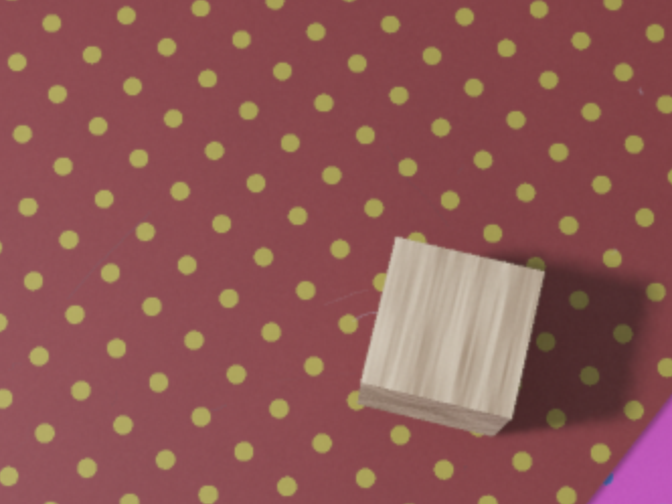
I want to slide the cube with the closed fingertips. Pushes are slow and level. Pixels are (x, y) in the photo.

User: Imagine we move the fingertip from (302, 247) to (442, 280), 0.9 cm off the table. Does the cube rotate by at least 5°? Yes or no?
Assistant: Yes
